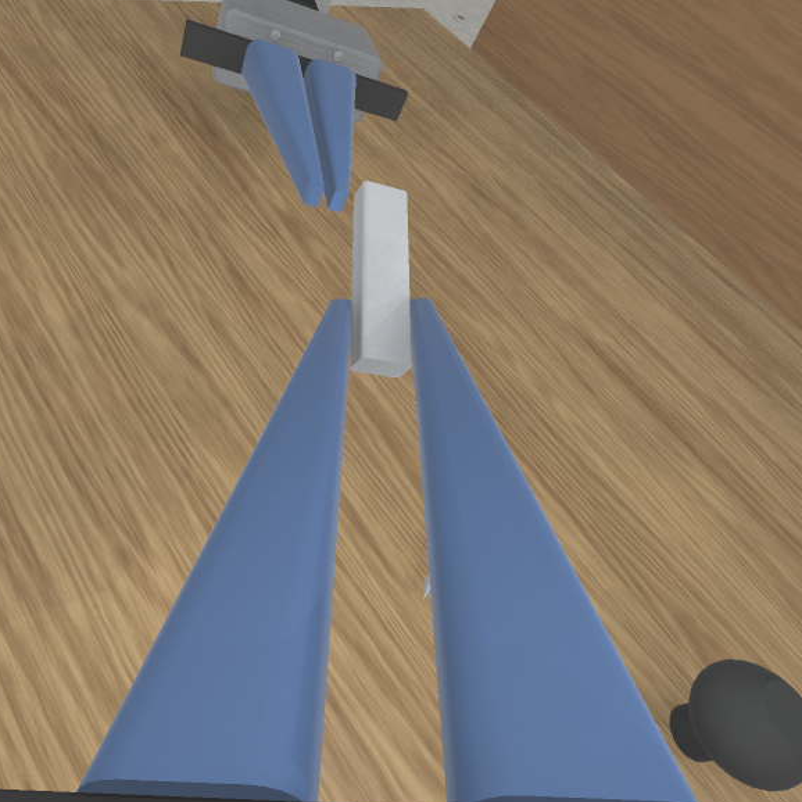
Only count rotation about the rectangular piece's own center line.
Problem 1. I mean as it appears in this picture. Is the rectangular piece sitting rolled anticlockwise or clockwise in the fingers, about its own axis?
Clockwise
